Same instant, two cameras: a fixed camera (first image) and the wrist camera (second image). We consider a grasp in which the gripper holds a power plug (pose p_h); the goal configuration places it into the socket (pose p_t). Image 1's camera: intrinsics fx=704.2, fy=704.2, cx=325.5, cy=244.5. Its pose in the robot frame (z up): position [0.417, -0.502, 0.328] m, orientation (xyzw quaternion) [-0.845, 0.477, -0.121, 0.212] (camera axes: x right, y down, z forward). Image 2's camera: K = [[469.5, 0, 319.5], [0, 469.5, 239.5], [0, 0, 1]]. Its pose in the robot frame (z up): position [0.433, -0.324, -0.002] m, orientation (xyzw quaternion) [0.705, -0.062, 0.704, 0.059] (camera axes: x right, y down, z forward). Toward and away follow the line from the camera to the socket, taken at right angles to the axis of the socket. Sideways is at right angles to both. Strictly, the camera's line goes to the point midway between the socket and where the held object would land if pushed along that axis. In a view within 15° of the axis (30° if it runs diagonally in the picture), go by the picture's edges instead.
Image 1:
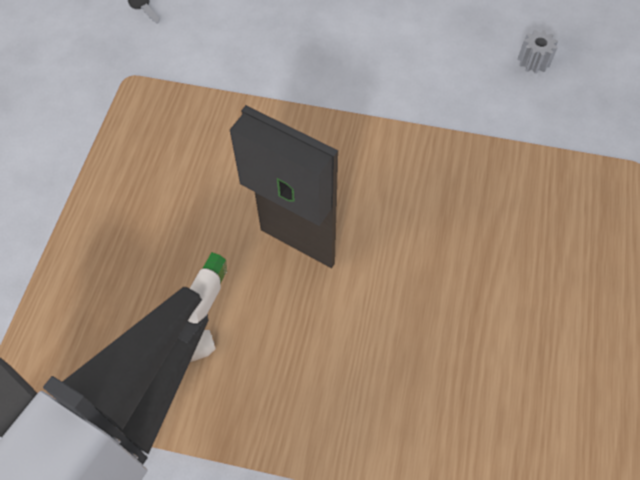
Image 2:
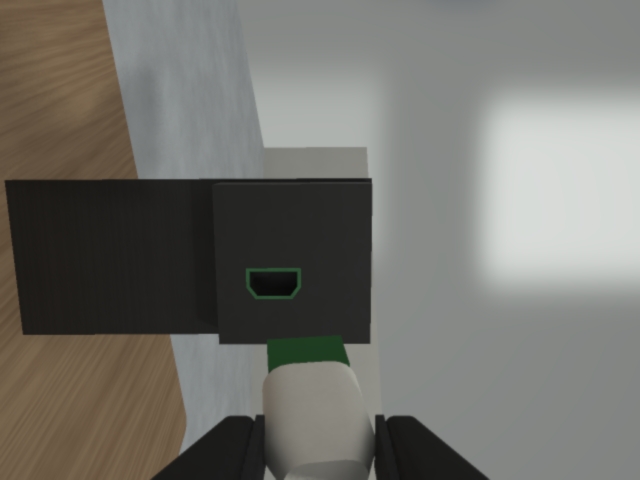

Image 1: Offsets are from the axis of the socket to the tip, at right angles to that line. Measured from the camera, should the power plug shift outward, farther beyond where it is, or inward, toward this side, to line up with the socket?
Outward
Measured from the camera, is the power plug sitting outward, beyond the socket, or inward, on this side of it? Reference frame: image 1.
Inward
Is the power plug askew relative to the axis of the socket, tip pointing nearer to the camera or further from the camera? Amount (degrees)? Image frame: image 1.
further, 11°
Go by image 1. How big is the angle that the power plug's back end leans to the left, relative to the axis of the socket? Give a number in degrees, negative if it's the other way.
-7
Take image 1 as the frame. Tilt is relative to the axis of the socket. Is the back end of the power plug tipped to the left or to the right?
right
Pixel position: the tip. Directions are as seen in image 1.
(219, 262)
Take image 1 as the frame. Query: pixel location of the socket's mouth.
(285, 191)
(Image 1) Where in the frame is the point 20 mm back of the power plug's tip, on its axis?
(203, 292)
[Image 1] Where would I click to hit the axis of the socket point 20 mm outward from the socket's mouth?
(267, 216)
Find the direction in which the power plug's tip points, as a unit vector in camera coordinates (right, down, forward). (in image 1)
[0.34, -0.76, 0.56]
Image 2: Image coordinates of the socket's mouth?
(273, 283)
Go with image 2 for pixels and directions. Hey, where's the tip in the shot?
(304, 352)
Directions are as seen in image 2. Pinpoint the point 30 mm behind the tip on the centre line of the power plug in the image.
(322, 457)
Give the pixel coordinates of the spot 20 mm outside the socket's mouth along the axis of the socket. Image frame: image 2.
(267, 300)
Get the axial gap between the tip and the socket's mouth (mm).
62.5 mm
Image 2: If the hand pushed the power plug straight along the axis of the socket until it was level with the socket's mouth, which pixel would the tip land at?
(309, 281)
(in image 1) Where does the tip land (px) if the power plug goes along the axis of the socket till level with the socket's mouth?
(283, 178)
